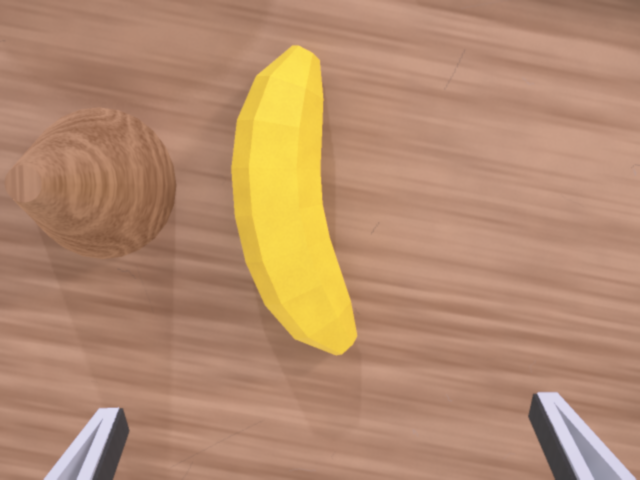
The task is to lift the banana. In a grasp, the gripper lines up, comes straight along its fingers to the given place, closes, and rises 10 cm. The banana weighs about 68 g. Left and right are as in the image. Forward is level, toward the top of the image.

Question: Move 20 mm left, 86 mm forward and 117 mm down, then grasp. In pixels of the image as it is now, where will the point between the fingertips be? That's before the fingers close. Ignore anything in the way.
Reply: (270, 55)

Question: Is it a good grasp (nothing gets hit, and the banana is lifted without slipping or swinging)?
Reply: No.

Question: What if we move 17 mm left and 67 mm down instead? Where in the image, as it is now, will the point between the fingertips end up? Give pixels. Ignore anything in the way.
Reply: (267, 319)

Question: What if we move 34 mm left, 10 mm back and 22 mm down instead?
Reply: (166, 414)

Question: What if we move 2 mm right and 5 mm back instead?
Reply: (337, 441)

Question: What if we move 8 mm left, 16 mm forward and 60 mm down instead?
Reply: (297, 268)

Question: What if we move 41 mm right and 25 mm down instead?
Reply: (514, 366)

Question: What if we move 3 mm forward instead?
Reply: (328, 397)
